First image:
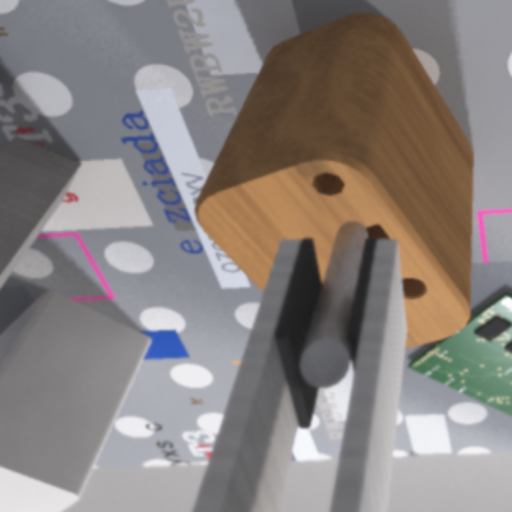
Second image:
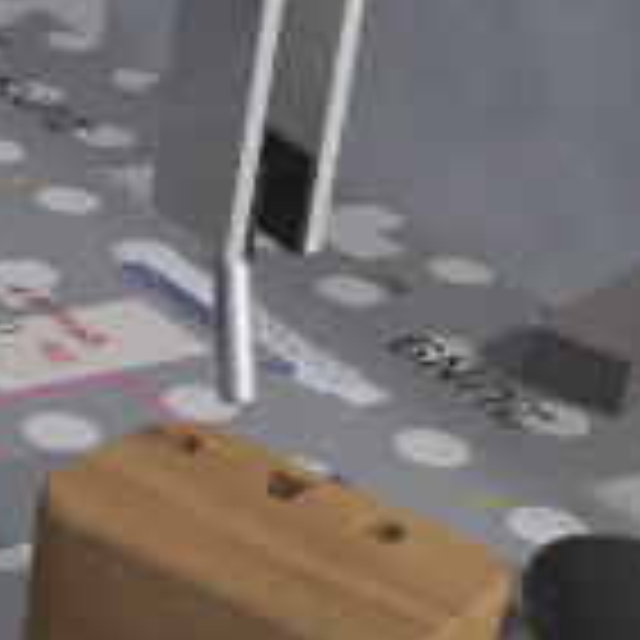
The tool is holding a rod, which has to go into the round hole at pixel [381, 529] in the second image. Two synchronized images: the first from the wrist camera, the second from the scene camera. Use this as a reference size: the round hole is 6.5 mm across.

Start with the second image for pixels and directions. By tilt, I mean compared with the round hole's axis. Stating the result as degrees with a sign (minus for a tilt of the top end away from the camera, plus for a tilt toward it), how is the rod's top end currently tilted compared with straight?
-30°
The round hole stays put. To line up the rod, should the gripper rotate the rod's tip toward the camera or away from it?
Rotate the tip 30° away from the camera.
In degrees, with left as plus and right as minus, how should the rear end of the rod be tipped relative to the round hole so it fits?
-13°
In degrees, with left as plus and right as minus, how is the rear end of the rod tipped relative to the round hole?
+13°
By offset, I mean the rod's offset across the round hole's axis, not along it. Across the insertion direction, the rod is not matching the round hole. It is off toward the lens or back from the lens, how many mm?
Back from the lens, 15.5 mm.
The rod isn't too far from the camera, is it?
Yes, it is.
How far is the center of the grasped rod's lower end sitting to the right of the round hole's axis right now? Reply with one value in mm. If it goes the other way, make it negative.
-23.5
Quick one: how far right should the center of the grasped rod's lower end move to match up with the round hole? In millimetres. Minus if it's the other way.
23.5
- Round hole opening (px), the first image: (410, 288)
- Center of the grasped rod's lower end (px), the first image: (352, 236)
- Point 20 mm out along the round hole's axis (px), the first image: (400, 381)
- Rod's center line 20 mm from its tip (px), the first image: (343, 278)
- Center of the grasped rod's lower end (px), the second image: (238, 401)
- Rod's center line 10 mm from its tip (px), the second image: (235, 333)
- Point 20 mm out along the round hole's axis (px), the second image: (407, 402)
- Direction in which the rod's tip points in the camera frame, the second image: [0.05, 1.00, -0.01]
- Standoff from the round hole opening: 8.2 mm
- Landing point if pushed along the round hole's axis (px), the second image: (230, 451)
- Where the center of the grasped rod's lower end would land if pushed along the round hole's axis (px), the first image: (359, 202)
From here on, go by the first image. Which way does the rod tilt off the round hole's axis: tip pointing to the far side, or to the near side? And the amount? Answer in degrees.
33 deg to the far side
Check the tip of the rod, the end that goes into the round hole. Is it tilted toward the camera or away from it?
Away from it
